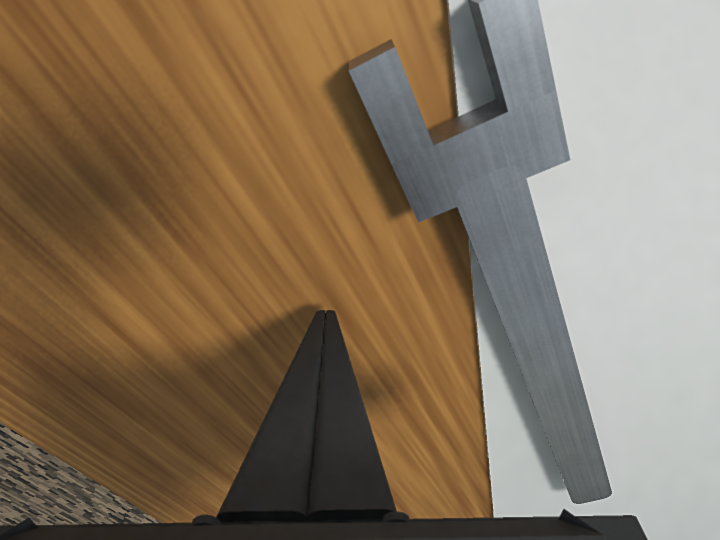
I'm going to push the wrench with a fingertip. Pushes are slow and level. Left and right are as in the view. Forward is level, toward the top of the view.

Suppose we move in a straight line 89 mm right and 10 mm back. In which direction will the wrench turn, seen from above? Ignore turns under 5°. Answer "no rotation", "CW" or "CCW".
no rotation
